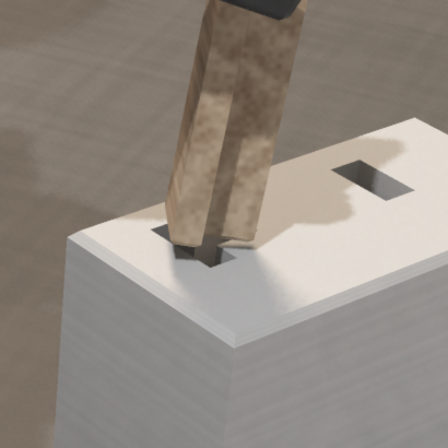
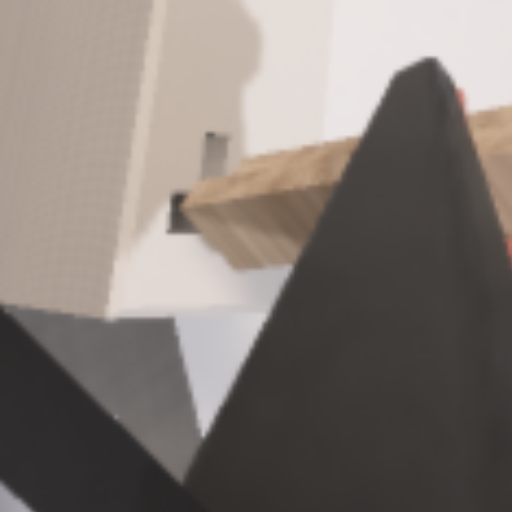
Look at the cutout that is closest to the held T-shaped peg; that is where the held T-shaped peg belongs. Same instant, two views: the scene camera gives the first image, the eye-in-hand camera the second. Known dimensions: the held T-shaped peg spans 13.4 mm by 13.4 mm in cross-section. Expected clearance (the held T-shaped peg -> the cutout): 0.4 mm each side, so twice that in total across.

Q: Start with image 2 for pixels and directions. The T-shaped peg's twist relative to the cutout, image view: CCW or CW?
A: CW
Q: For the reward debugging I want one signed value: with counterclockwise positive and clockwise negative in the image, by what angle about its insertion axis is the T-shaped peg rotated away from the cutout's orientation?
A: -38°
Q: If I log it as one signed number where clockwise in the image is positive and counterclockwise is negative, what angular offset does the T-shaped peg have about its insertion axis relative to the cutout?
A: 38°
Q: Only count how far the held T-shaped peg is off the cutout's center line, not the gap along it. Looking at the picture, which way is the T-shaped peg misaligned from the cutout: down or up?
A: Down
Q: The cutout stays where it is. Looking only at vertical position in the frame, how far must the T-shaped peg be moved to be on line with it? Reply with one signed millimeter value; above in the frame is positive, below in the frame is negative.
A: +3 mm
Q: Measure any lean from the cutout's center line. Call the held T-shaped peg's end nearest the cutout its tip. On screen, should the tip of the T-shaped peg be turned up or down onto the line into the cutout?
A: up
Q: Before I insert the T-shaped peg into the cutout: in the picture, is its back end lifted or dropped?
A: Lifted
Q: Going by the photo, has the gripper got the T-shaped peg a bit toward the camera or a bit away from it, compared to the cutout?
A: A bit away from the camera, 1 mm.
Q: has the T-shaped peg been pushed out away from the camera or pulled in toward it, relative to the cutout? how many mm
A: pushed out away from the camera, 1 mm
